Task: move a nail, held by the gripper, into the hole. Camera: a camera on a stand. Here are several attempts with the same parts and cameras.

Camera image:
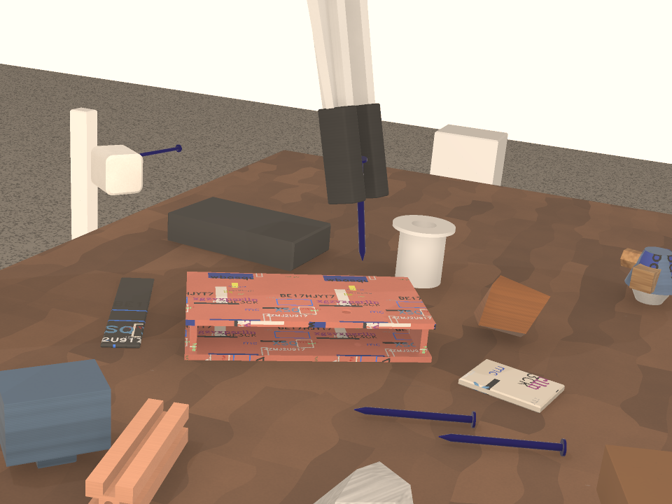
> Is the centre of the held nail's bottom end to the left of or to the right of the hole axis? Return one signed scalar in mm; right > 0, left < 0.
5.0

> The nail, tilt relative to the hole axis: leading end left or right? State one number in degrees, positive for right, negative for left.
6

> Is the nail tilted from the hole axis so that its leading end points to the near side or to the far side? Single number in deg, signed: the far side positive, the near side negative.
8

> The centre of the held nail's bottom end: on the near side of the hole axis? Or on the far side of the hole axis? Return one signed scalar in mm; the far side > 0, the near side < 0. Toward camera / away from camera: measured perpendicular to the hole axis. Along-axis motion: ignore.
-3.9

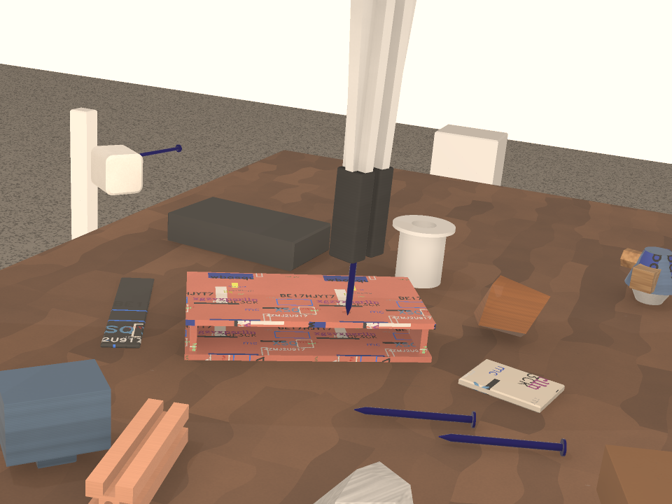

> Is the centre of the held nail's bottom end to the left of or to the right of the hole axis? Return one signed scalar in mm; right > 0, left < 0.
0.6

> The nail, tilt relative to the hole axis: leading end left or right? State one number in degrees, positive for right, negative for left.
-1

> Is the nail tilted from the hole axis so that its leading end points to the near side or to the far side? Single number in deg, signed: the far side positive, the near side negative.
2

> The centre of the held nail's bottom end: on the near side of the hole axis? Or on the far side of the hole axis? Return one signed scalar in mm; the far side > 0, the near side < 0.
-4.4

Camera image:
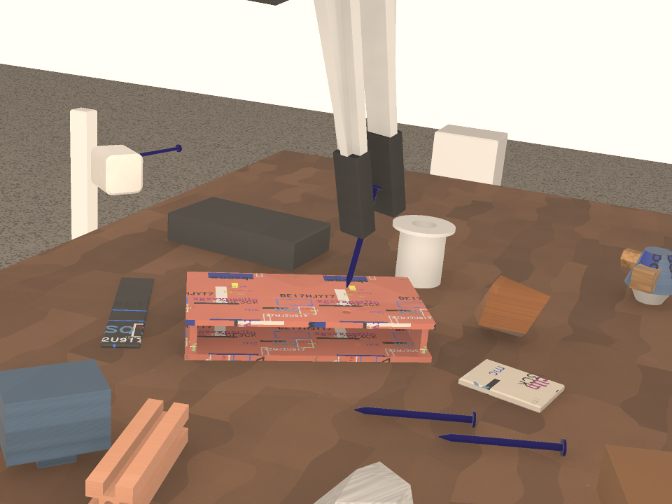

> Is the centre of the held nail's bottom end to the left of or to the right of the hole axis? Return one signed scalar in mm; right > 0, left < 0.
-0.8

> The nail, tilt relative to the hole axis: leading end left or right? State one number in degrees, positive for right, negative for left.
-11

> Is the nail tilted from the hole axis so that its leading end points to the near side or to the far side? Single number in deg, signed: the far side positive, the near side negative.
-17

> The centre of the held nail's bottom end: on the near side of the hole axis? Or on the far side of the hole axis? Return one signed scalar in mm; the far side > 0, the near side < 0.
1.2

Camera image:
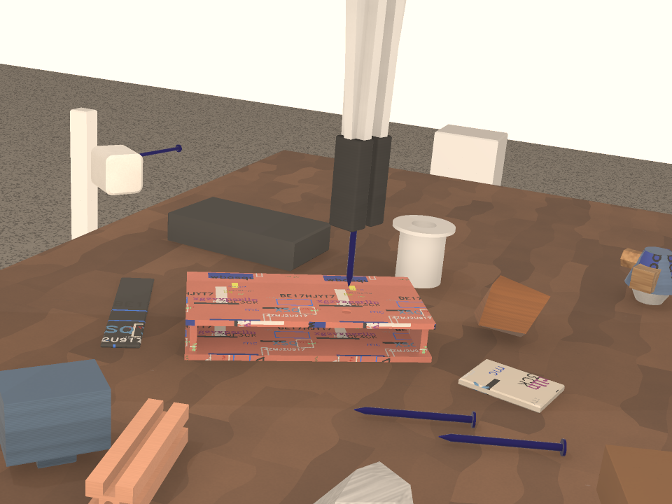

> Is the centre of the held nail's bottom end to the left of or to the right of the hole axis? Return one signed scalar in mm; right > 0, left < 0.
0.0

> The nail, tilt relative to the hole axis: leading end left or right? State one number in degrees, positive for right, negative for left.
0

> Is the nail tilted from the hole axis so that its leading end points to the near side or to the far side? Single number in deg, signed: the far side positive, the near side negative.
0

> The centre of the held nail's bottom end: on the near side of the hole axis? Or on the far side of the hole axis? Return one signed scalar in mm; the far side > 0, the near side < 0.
0.0

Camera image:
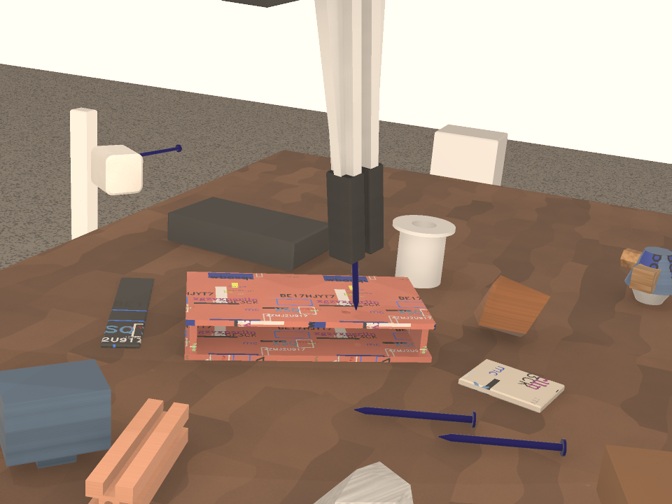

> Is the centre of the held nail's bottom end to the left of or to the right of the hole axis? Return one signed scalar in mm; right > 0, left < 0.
4.3

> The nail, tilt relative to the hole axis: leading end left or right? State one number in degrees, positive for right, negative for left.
6

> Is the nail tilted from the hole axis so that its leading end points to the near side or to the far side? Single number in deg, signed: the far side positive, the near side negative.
7

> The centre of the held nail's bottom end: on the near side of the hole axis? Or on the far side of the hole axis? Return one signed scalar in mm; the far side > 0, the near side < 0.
1.2

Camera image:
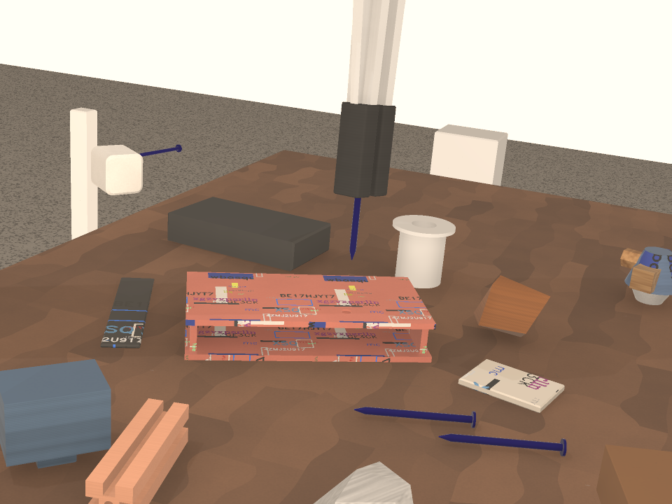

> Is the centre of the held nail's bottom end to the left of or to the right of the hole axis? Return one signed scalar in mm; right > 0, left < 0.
0.3

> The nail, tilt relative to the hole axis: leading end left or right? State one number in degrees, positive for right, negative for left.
0

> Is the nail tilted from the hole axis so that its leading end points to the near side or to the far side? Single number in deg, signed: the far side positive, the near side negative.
-7

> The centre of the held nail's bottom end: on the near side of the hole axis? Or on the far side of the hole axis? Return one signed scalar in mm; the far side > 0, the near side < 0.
-0.2

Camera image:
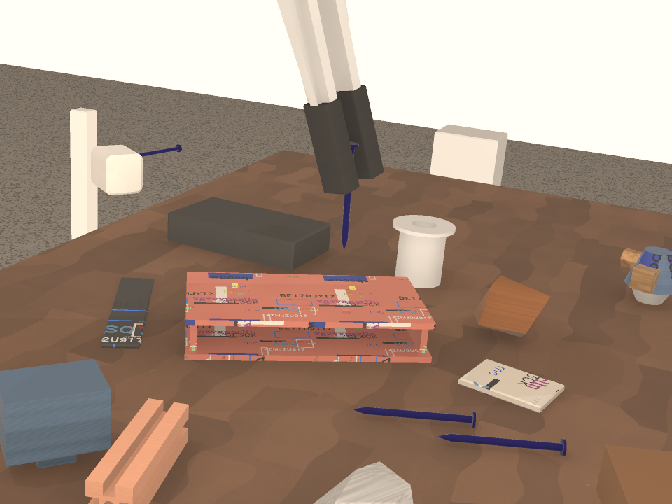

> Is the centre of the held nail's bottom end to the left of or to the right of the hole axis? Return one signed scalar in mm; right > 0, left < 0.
-3.5

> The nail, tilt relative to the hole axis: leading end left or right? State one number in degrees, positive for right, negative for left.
1

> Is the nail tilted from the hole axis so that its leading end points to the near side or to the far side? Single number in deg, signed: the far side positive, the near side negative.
0

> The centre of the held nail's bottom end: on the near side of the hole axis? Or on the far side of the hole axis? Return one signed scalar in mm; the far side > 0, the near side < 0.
1.0

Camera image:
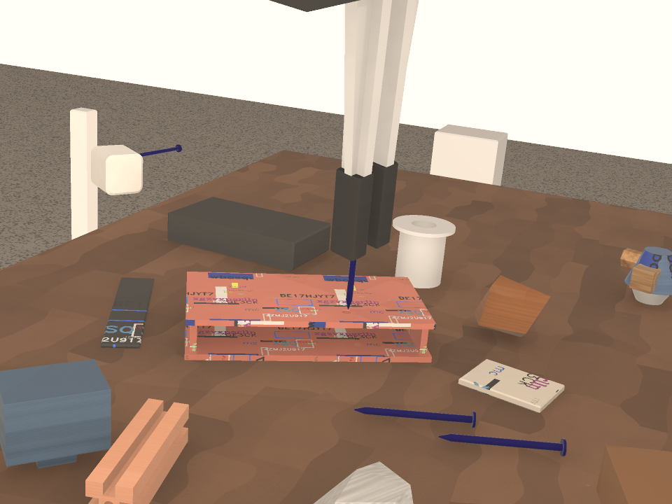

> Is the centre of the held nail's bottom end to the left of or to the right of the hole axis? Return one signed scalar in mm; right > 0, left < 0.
0.7

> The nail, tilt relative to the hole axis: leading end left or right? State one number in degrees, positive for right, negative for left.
-1

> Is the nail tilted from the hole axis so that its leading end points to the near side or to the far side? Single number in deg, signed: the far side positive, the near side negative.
0

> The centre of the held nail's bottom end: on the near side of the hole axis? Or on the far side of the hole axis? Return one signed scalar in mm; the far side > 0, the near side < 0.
1.5
